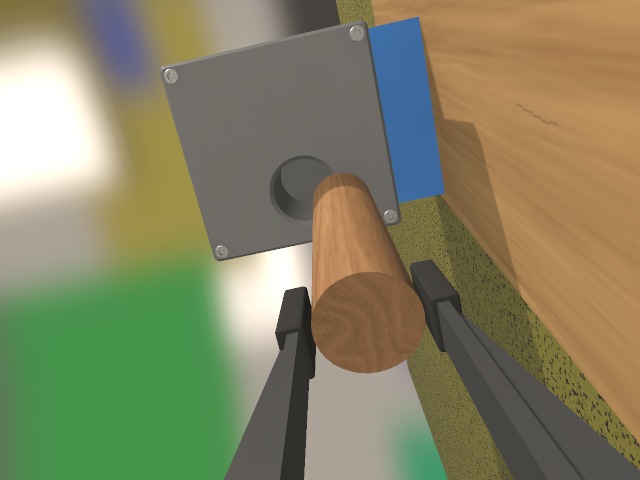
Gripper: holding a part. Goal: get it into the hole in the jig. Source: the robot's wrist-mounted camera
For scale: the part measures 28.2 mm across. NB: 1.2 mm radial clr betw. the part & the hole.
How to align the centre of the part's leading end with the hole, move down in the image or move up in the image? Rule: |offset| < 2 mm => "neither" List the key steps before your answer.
Tip at [342, 201], hole at [304, 191]
Gap along the axis ≈ 2.8 mm
Pushed straight in, it lands at [341, 200]
Its miss has a component of 9.5 px down in the image
Scale that way ≈ 2.03 px/mm
Offset = 9.5 / 2.03 = 4.7 mm
Answer: Up

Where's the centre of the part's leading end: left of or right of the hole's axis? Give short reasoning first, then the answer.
Tip at [342, 201], hole at [304, 191]
Gap along the axis ≈ 2.8 mm
Pushed straight in, it lands at [341, 200]
Its miss has a component of 37.3 px right
Scale that way ≈ 2.05 px/mm
Offset = 37.3 / 2.05 = 18.2 mm
Answer: Right

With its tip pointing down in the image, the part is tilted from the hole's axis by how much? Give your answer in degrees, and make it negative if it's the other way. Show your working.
Tip at [342, 201]
50 mm back along its center line: [349, 234]
If it were straight, that would be at [348, 228]
The difference has a component of 6.2 px down in the image
At about 2.51 px/mm, that's 6.2 / 2.51 = 2.5 mm
Its tail end leans asin(2.5 / 50) = 3° that way, so its tip points up in the image
Answer: -3

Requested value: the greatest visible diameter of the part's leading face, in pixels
58

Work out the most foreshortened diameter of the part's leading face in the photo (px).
56

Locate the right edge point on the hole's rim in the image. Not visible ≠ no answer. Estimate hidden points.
[336, 191]

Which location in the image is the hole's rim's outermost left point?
[273, 191]

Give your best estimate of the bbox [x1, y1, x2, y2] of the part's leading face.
[313, 172, 371, 229]

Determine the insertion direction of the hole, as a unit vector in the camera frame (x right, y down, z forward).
[-0.01, -0.28, 0.96]

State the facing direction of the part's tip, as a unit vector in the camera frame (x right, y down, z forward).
[-0.02, -0.33, 0.94]

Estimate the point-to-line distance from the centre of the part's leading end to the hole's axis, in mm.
18.7
